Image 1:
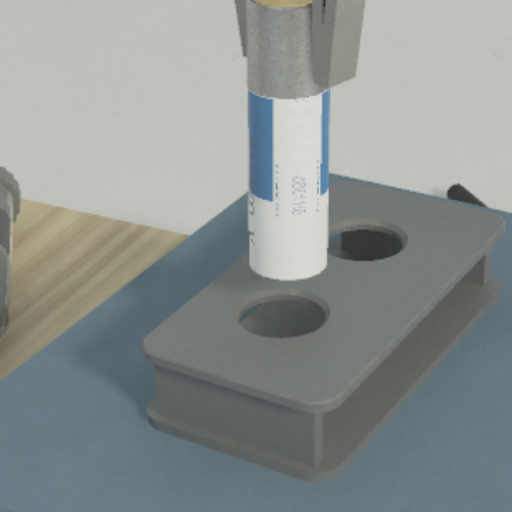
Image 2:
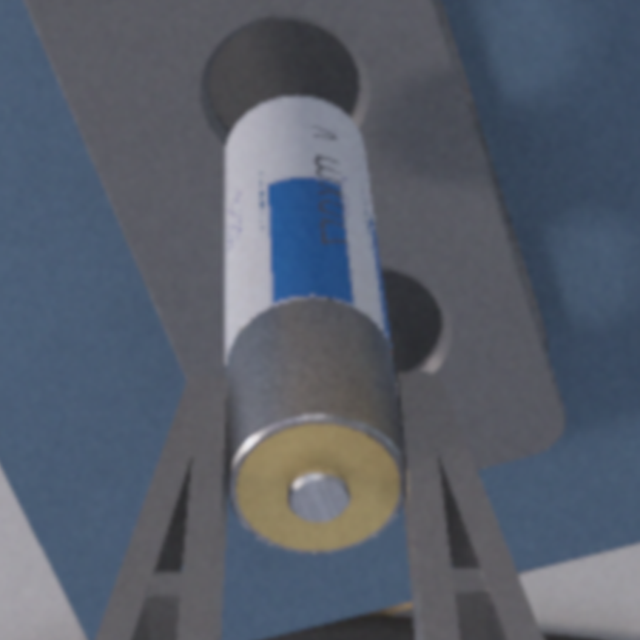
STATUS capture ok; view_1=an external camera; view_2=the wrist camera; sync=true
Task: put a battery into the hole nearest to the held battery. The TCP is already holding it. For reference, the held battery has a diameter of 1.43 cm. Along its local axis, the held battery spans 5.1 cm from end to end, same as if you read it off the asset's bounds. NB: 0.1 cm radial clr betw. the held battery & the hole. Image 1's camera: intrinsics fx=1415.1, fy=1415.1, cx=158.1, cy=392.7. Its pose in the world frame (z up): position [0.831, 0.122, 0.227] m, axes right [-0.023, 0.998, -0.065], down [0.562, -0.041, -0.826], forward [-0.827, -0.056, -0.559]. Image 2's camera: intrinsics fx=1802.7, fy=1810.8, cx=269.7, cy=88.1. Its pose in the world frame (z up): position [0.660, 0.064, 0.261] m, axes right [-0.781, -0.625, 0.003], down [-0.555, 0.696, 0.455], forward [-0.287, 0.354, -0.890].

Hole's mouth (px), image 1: (281, 312)
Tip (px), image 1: (288, 264)
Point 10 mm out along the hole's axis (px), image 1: (280, 265)
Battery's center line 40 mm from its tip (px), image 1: (288, 52)
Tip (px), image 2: (295, 155)
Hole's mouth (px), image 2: (284, 92)
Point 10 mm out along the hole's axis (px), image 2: (285, 137)
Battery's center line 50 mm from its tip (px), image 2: (318, 489)
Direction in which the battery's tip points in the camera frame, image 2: [-0.02, -0.49, 0.87]
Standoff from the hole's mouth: 8.9 mm
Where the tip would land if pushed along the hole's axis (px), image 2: (293, 114)
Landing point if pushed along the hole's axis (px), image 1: (288, 305)
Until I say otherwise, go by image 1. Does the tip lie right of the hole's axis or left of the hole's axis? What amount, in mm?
Right, 1.3 mm
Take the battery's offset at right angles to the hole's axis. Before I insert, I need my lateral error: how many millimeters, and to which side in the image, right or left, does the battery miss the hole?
1.3 mm, right
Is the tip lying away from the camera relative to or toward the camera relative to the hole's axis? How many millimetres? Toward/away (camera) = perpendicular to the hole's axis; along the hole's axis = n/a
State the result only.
Away, 2.4 mm
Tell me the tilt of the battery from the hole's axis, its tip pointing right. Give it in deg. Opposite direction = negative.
-1
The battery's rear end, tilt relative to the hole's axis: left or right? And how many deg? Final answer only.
Right, 1 deg
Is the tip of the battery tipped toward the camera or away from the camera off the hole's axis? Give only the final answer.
Toward
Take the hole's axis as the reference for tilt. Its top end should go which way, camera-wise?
Toward the camera.
